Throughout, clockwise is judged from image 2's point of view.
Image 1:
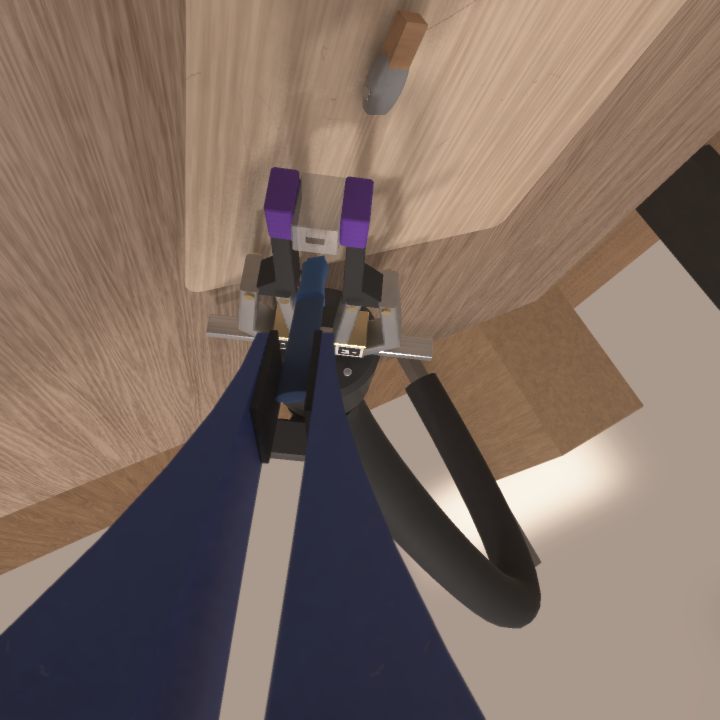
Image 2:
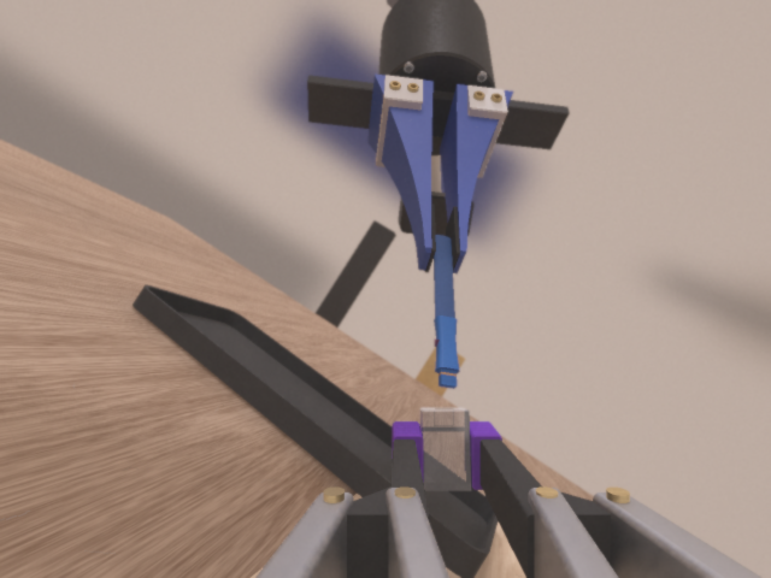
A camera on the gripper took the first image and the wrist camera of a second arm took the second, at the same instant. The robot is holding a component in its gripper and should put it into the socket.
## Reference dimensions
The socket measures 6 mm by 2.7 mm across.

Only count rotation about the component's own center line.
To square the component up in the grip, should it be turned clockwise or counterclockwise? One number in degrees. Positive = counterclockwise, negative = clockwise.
11
